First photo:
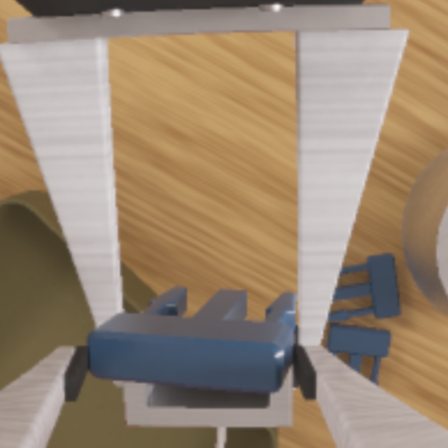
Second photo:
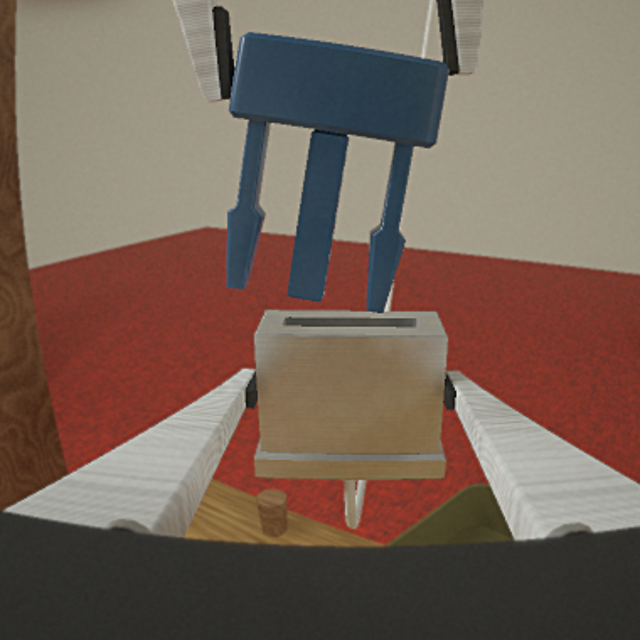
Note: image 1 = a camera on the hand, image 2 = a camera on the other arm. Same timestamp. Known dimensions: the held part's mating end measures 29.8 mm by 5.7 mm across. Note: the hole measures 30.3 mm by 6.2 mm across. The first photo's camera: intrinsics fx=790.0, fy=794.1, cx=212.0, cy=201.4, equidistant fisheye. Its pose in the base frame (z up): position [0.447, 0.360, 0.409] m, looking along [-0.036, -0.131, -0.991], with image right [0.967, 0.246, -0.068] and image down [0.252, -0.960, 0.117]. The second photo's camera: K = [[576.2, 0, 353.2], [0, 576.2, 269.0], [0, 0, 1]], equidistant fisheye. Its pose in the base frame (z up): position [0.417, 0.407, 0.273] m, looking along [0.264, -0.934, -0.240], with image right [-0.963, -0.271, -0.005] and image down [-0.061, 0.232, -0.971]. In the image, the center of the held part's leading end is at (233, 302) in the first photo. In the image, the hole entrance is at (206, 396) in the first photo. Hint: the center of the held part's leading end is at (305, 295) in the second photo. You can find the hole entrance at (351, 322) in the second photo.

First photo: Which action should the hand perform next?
Tilt the held part's tail end 9° right and 2° towards the camera, pivoting on its leading end. Shift the held part 0.9 mm left and 27.8 mm away from the camera. Then guide it straight in.

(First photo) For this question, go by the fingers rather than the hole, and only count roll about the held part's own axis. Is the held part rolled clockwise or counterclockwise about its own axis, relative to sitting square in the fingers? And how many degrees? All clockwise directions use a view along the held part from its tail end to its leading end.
0°
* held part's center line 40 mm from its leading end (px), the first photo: (183, 360)
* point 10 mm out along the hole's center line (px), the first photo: (202, 411)
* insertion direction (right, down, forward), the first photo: [0.08, -0.12, 0.99]
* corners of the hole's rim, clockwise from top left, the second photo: (284, 316), (417, 318), (420, 327), (281, 326)
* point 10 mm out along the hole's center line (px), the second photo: (351, 278)
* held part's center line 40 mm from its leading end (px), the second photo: (343, 59)
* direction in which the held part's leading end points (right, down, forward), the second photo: [-0.16, 0.96, 0.23]
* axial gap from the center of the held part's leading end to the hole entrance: 13.9 mm
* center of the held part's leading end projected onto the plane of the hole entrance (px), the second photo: (307, 370)
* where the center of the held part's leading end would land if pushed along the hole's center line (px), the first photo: (237, 287)
